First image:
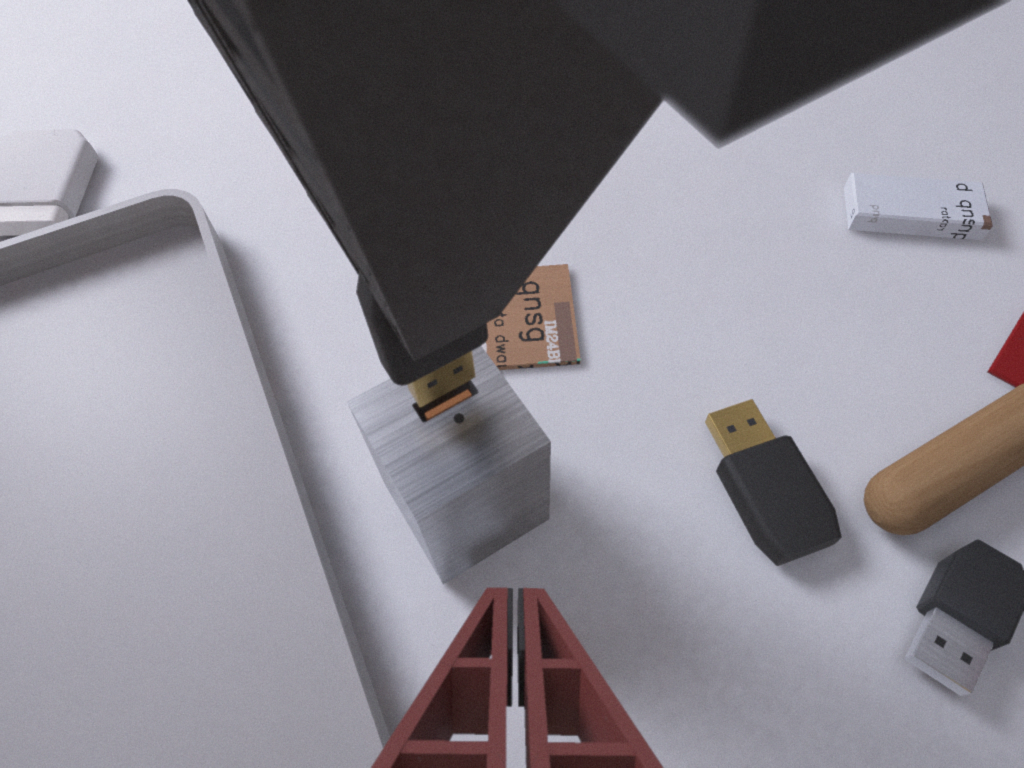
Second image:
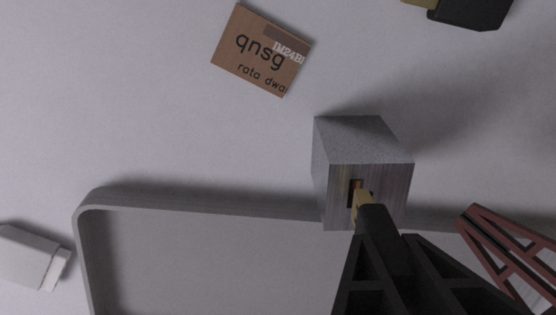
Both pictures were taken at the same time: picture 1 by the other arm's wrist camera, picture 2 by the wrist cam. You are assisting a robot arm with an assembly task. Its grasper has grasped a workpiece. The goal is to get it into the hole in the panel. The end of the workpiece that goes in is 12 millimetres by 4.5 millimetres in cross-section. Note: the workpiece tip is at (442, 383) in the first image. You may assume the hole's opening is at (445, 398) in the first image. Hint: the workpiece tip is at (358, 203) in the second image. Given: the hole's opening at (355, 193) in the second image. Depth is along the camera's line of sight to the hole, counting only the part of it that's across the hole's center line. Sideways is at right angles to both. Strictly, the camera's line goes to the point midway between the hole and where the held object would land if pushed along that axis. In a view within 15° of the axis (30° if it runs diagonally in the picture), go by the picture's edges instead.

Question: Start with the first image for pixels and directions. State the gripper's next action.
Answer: It's lined up and straight, so push it straight in.

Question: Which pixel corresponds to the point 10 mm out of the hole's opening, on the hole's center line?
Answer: (439, 371)

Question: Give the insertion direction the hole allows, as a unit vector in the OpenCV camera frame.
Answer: [0.04, 0.50, 0.86]

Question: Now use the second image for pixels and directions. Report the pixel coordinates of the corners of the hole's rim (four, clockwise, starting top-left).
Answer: (349, 178), (364, 178), (360, 208), (346, 208)

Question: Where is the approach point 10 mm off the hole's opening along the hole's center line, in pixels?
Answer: (362, 211)

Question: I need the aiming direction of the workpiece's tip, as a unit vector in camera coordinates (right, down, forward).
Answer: [-0.03, -0.50, 0.87]

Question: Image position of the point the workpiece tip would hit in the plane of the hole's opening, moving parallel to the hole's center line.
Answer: (355, 193)

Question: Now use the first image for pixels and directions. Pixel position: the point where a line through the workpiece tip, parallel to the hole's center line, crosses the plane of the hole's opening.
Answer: (445, 398)

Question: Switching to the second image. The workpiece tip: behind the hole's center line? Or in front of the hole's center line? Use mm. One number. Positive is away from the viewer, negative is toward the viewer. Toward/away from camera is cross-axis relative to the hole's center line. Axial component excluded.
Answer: -0.1
